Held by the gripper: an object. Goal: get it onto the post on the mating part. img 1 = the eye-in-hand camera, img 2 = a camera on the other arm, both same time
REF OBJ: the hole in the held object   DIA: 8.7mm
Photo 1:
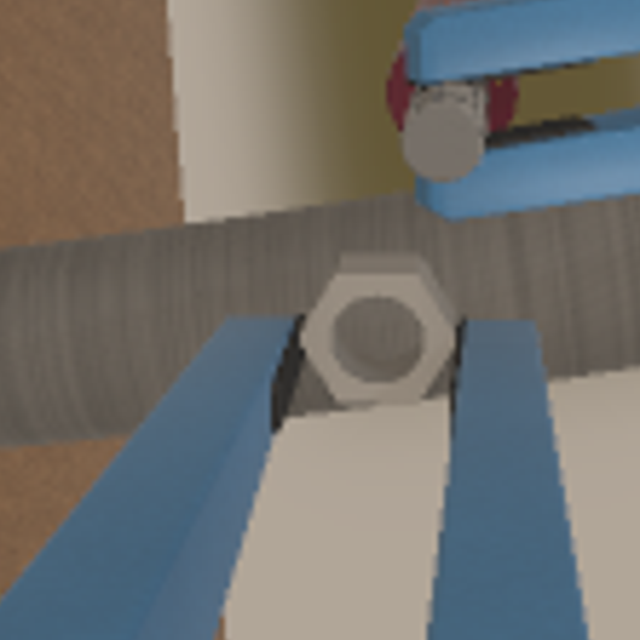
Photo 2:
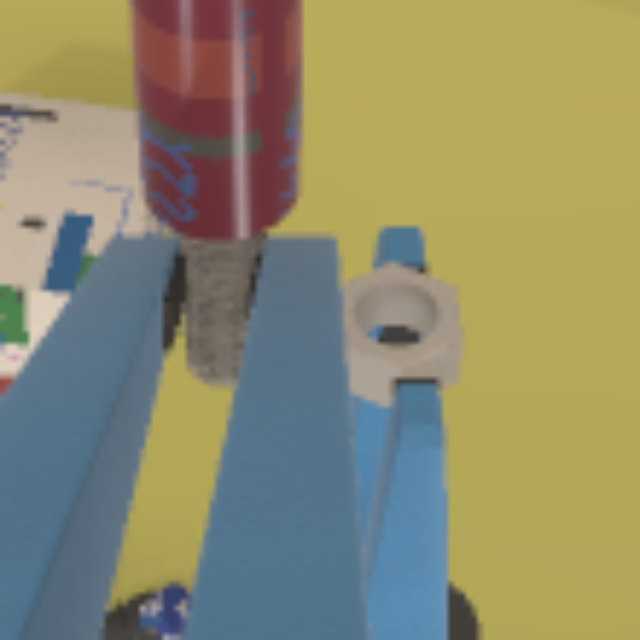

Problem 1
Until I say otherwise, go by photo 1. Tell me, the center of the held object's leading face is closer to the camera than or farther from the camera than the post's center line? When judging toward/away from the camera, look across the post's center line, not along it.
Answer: Farther
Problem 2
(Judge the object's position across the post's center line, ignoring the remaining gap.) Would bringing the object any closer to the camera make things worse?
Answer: No
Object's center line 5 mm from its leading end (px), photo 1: (378, 333)
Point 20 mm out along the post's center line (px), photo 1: (431, 197)
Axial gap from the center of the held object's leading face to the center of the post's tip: 0 mm
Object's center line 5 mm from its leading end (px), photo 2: (394, 345)
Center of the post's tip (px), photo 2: (225, 359)
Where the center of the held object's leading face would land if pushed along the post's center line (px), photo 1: (382, 316)
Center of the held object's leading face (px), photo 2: (396, 313)
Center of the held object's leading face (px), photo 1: (382, 316)
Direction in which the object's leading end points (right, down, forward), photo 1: [0.04, -0.17, 0.98]
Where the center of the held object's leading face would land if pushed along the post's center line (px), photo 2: (396, 311)
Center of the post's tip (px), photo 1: (442, 143)
